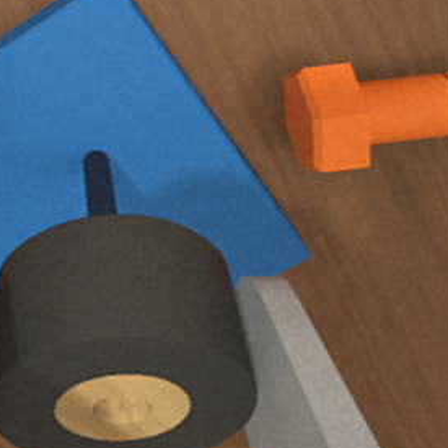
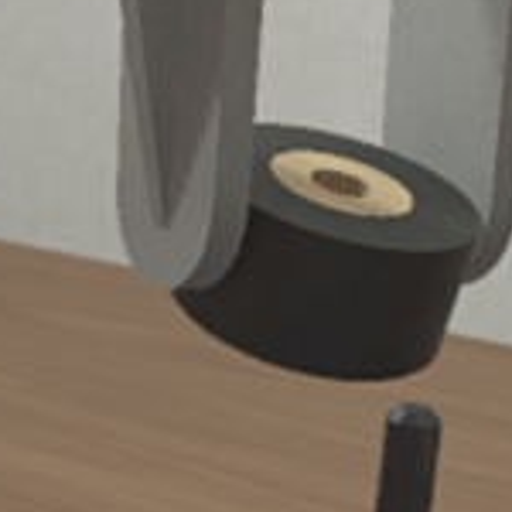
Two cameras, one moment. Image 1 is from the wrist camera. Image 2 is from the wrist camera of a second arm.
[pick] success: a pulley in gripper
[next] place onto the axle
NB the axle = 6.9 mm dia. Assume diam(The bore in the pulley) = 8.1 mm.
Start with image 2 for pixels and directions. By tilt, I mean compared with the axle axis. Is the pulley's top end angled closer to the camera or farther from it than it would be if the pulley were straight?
It's angled closer to the camera.
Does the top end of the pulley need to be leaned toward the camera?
No
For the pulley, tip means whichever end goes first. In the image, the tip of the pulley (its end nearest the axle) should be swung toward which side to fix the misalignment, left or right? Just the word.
right
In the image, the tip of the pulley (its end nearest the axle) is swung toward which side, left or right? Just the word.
left
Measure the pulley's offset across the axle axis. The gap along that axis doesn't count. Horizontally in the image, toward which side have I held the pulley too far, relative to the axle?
The left.
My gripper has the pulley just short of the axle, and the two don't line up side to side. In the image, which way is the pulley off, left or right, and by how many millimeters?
Left, 15 mm
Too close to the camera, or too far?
Too far.
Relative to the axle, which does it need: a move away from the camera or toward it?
toward
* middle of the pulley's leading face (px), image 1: (111, 284)
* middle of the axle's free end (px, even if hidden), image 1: (121, 358)
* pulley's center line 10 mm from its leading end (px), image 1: (116, 348)
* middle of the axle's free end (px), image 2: (415, 407)
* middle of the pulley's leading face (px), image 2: (302, 311)
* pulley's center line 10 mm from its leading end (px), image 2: (323, 242)
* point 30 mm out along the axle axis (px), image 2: (446, 158)
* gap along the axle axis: 7 mm
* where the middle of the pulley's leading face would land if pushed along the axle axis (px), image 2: (296, 363)
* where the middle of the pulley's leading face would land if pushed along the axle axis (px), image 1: (107, 255)
